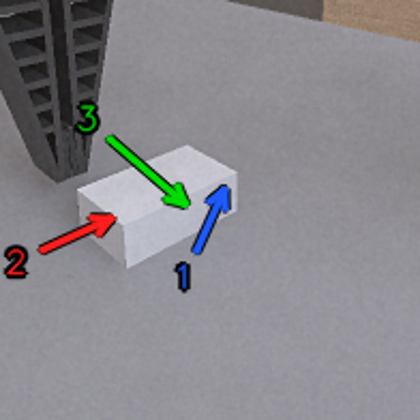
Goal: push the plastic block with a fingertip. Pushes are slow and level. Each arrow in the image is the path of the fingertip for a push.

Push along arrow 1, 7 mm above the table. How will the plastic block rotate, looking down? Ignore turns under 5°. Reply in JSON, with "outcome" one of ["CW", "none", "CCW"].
{"outcome": "CCW"}

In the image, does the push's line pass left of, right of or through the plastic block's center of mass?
Right of it

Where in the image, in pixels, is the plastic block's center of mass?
[160, 200]

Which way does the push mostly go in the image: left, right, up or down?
up

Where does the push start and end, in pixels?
From [196, 250] to [224, 189]
